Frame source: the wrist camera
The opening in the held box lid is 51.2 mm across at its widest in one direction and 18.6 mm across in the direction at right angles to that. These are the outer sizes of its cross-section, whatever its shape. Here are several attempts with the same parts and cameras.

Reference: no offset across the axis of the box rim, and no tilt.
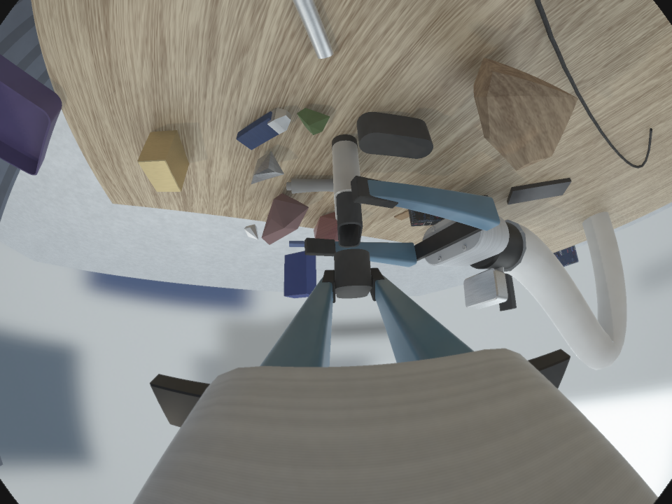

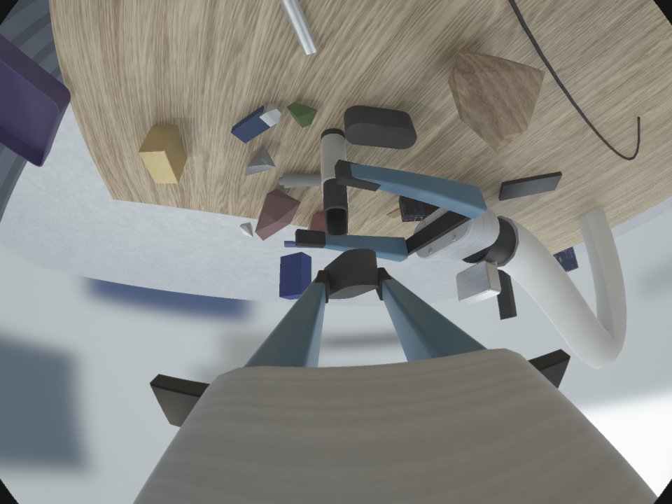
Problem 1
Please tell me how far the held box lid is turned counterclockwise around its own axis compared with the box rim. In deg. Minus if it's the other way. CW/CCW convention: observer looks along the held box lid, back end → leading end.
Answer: -23

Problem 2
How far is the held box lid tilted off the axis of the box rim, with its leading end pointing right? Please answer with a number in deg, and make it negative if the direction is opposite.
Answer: -1

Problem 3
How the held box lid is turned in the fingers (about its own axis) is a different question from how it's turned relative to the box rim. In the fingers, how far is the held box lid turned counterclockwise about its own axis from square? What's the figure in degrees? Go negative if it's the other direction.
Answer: -23
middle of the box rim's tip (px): [336, 223]

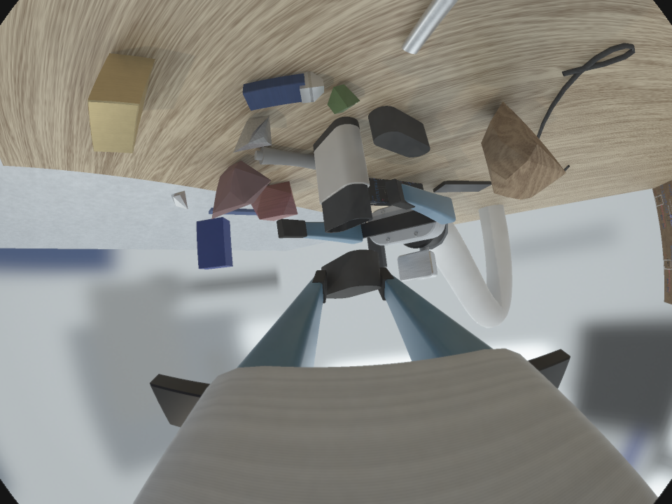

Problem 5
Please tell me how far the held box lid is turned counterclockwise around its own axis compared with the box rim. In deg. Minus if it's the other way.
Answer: -1

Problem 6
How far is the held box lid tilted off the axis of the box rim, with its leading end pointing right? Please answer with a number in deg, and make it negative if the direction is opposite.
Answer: +4

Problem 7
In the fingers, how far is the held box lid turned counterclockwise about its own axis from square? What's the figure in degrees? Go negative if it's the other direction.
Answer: -30
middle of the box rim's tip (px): [347, 226]

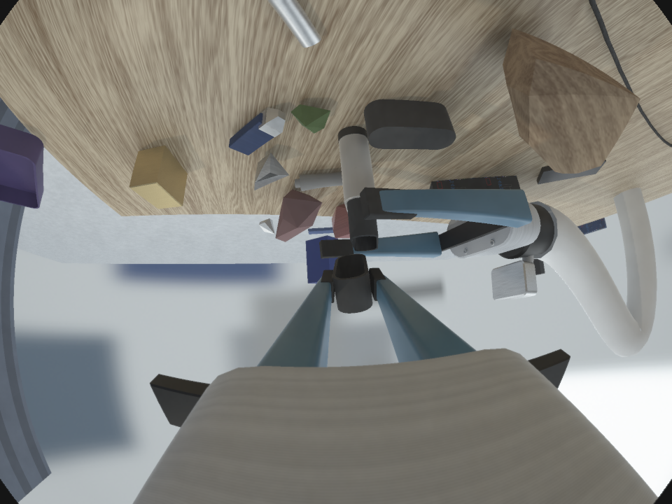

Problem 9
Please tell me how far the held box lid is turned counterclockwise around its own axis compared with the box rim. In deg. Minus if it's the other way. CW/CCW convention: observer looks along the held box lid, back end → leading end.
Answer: -3

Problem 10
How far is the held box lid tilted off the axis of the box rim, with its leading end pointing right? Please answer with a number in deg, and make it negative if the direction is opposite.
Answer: -3

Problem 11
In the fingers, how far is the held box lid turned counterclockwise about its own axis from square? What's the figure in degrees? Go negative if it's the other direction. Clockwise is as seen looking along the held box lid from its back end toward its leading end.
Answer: +3
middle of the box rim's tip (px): [365, 244]

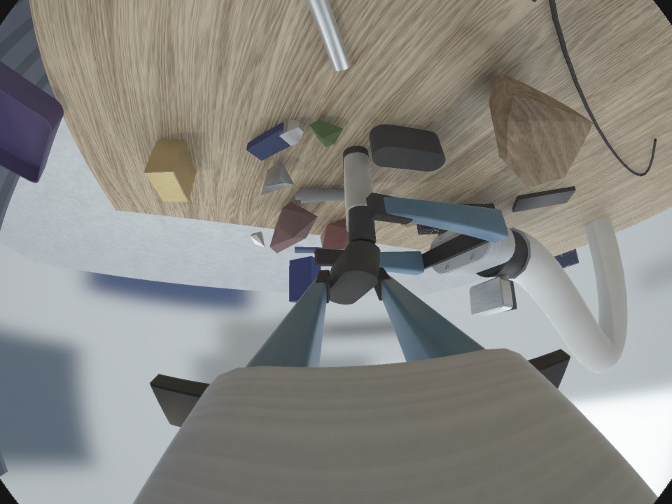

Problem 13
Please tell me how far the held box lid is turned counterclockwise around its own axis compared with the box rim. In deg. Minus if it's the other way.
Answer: -20

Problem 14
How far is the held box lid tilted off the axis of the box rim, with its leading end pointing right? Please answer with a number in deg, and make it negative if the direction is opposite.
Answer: +10

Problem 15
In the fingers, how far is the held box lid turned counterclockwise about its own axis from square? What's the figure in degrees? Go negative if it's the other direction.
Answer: -22
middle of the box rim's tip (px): [362, 249]

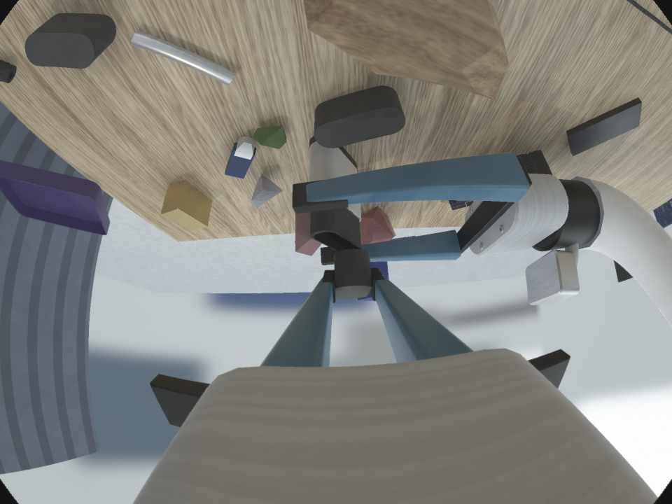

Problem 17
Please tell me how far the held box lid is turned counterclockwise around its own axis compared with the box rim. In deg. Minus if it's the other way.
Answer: -28

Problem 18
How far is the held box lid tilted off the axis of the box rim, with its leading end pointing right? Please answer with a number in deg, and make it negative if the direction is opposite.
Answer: 0

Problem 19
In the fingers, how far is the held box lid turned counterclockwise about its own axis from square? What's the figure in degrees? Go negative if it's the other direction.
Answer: 0
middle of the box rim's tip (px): [338, 243]

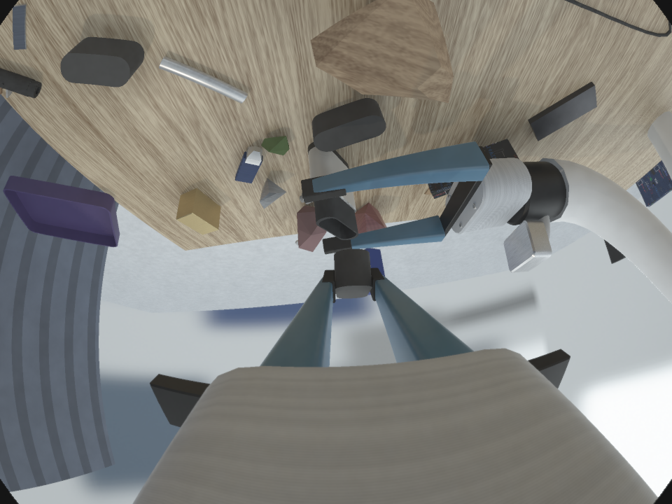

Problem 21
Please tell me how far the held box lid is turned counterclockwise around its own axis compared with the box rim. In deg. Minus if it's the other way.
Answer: -28

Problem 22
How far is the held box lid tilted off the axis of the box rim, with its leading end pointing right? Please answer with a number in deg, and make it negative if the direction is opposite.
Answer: +5

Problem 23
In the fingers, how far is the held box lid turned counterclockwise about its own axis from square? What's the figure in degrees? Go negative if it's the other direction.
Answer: 0
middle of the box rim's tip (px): [338, 229]
